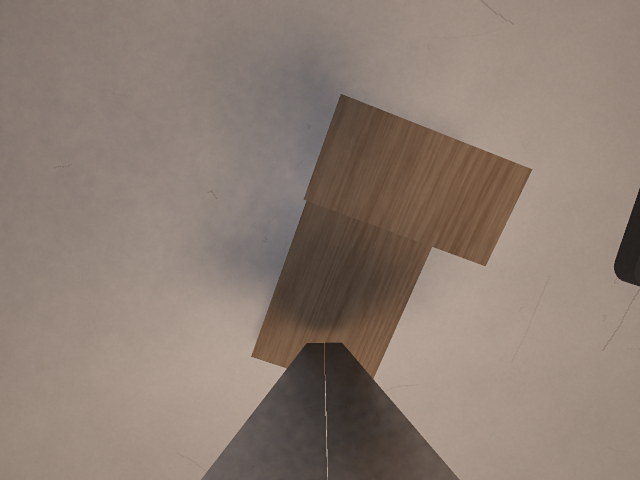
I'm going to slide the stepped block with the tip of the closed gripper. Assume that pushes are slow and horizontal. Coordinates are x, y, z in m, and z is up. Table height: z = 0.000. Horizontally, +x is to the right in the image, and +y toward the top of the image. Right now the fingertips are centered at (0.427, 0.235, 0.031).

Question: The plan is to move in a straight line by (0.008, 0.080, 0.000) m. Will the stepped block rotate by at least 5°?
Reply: Yes.
